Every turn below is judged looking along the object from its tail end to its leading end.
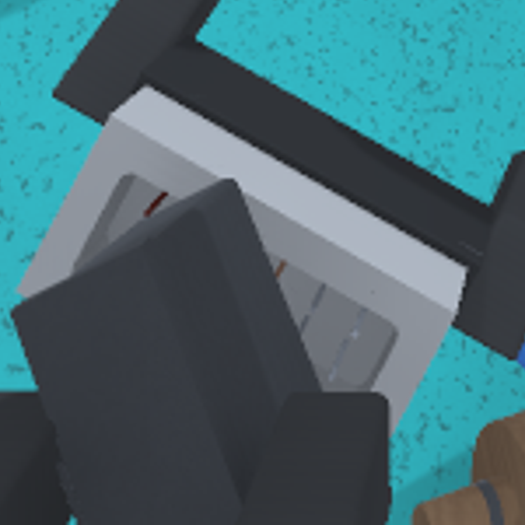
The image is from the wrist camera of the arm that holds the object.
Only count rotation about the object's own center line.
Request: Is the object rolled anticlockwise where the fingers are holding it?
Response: Yes
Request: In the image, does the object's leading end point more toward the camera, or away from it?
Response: Away
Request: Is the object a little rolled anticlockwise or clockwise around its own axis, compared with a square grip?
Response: Anticlockwise
